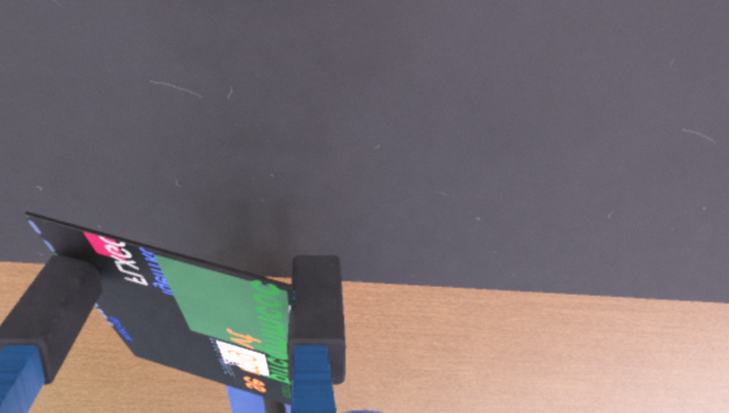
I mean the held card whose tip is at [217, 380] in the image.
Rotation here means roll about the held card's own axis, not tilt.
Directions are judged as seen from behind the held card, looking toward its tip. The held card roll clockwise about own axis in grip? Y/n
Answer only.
yes
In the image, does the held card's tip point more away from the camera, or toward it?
away
